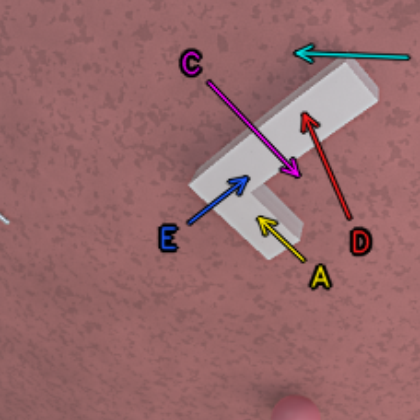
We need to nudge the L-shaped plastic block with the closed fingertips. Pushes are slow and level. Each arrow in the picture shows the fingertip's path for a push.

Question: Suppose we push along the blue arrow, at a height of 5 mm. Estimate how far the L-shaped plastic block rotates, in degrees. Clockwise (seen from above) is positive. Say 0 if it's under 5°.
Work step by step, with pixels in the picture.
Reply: The push goes from (189, 222) to (246, 178).
In the picture, it goes mostly right.
The center of mass is at (273, 160).
The push's line passes through the center of mass.
Pushing right, through the center of mass, slides it with almost no turn.
Answer: 0
